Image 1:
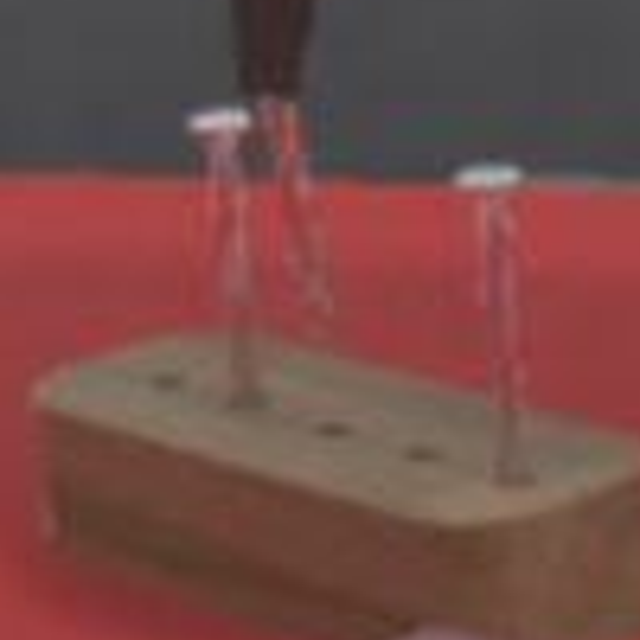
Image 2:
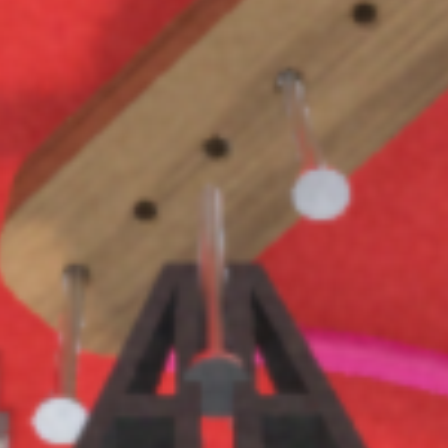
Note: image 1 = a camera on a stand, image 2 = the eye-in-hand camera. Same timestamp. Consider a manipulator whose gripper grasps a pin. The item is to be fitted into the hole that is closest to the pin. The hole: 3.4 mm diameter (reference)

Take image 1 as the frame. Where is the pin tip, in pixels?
[322, 344]

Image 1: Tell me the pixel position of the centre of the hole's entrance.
[332, 428]

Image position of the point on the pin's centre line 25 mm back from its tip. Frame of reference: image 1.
[280, 119]

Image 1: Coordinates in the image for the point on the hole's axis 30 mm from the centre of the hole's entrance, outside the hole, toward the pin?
[307, 156]

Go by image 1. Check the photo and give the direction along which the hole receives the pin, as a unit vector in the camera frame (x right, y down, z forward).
[0.09, 0.98, 0.19]

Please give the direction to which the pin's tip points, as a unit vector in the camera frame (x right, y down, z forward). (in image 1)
[0.17, 0.96, 0.21]

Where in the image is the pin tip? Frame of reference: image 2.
[209, 182]

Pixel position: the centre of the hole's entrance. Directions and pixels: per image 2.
[215, 150]

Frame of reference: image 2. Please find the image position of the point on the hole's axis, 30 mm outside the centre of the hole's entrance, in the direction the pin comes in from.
[230, 264]

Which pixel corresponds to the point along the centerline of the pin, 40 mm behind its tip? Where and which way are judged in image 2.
[214, 340]

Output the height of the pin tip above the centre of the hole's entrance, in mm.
9.9 mm

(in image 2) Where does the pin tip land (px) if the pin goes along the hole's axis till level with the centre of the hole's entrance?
[205, 149]

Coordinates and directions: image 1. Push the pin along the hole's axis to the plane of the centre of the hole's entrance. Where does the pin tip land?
[330, 433]

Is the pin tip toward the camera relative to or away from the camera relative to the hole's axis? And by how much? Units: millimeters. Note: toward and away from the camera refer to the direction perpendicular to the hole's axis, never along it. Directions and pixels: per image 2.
Toward, 0.3 mm

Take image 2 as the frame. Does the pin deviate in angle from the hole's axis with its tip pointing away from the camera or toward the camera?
Away

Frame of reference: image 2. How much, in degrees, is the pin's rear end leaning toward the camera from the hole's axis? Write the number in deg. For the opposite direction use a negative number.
4.8
